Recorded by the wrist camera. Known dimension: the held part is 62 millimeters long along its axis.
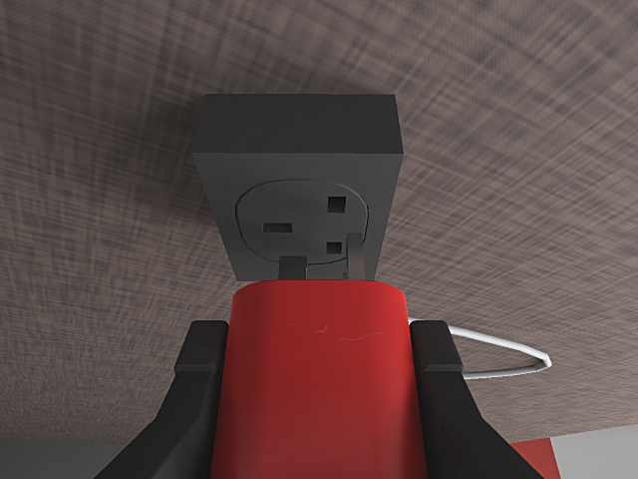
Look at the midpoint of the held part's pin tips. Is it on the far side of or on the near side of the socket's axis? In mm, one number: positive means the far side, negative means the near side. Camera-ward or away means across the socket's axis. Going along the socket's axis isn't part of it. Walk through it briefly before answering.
Leading end at (318, 258), socket at (302, 228)
Gap along the axis ≈ 6.6 mm
Pushed straight in, it lands at (319, 240)
Its miss has a component of 11.8 px to the far side
Scale that way ≈ 1.88 px/mm
Offset = 11.8 / 1.88 = 6.3 mm
So: 6.3

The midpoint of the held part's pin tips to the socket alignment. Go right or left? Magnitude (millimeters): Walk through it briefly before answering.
Leading end at (318, 258), socket at (302, 228)
Gap along the axis ≈ 6.6 mm
Pushed straight in, it lands at (319, 240)
Its miss has a component of 16.6 px right
Scale that way ≈ 3.35 px/mm
Offset = 16.6 / 3.35 = 5.0 mm
So: Left, 5.0 mm

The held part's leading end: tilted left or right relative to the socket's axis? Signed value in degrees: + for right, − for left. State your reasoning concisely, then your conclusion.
Leading end at (318, 258)
50 mm back along its center line: (318, 446)
If it were straight, that would be at (317, 445)
The difference has a component of 1.3 px right
At about 4.34 px/mm, that's 1.3 / 4.34 = 0.3 mm
Its back end leans asin(0.3 / 50) = 0° that way
So: 0

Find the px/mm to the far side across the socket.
2.0

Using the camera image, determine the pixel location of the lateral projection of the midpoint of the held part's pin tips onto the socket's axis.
(302, 247)
